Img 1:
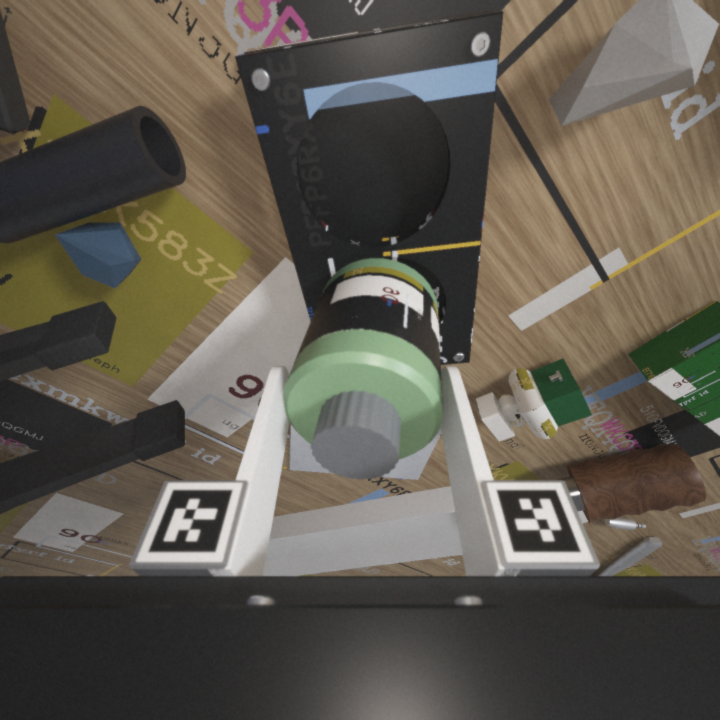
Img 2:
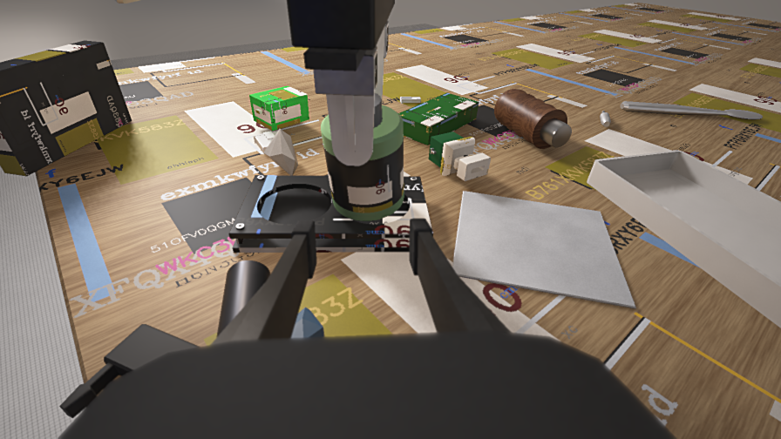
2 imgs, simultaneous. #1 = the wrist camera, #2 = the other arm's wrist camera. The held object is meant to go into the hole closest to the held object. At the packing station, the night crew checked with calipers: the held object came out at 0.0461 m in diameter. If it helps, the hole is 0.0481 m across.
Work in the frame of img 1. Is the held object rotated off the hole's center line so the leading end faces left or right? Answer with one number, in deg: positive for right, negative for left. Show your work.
Leading end at [378, 310]
50 mm back along its center line: [363, 401]
If it were straight, that would be at [383, 409]
The difference has a component of 19.1 px left
At about 3.34 px/mm, that's 19.1 / 3.34 = 5.7 mm
Its rear end leans asin(5.7 / 50) = 7° that way, so its leading end points right
=> 7
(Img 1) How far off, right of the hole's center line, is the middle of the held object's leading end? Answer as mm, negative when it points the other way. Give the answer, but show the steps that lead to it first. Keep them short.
Leading end at [378, 310], hole at [387, 310]
Gap along the axis ≈ 5.0 mm
Pushed straight in, it lands at [378, 303]
Its miss has a component of 8.5 px left
Scale that way ≈ 2.45 px/mm
Offset = 8.5 / 2.45 = 3.5 mm
=> -3.5
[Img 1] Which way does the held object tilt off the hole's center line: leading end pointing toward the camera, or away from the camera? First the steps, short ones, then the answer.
Leading end at [378, 310]
50 mm back along its center line: [363, 401]
If it were straight, that would be at [383, 409]
The difference has a component of 7.6 px toward the camera
At about 2.14 px/mm, that's 7.6 / 2.14 = 3.6 mm
Its rear end leans asin(3.6 / 50) = 4° that way, so its leading end points away from the camera
=> away
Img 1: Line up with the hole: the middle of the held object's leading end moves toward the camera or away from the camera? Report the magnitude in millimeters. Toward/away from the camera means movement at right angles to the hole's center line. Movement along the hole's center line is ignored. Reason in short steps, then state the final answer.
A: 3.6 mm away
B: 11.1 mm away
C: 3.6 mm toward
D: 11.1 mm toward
Img 1: leading end at [378, 310], hole at [387, 310]
Img 2: leading end at [368, 199], hole at [374, 202]
Let g be the gap along the axis, d the offset away from img 1's camera, and s the offset to the right in img 1
s ≈ -3.5 mm
In img 1 it looks 0.0 mm out along the axis: 0.59 g + 0.81 d + 0.01 s = 0.0
In img 2 it looks 2.2 mm out along the axis: 0.83 g - 0.01 d + 0.56 s = 2.2
Solving: g = 5.0 mm, d = -3.6 mm
=> A
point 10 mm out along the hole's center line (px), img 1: [388, 325]
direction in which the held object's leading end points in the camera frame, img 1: [0.12, -0.65, 0.75]
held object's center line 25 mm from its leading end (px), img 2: [365, 167]
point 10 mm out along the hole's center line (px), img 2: [374, 190]
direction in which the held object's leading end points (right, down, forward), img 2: [0.03, 0.73, 0.68]
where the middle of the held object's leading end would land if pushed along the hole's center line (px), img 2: [368, 205]
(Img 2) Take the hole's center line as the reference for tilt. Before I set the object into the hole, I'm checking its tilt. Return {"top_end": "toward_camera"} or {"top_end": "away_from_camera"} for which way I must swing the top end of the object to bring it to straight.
{"top_end": "away_from_camera"}
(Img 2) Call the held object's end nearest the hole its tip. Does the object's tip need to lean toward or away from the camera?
It needs to lean toward the camera.
